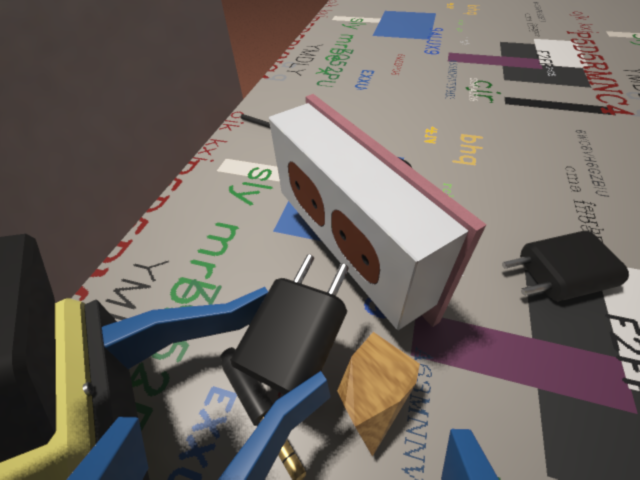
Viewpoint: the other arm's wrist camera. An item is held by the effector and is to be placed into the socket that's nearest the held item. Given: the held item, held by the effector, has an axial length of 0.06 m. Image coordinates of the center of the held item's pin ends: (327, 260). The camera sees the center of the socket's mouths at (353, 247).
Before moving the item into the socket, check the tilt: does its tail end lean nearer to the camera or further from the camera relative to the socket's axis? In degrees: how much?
7 degrees nearer
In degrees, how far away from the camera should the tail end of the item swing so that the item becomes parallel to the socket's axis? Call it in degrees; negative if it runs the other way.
7
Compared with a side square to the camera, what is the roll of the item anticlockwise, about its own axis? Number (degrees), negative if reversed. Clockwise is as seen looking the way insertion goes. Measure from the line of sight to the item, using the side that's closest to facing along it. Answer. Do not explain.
29
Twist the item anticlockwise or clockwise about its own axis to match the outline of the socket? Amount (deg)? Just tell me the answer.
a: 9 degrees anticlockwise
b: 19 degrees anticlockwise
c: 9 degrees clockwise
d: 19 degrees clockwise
c
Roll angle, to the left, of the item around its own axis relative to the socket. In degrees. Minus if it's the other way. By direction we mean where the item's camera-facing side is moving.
9
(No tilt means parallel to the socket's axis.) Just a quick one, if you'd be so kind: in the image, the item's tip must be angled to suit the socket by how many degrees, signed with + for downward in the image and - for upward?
+32°
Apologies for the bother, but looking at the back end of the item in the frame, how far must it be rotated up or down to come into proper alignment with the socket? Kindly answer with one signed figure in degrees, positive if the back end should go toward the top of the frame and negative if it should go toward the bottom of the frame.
+32°
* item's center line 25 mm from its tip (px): (304, 307)
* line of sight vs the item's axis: 69 degrees
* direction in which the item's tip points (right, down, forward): [0.43, -0.81, 0.41]
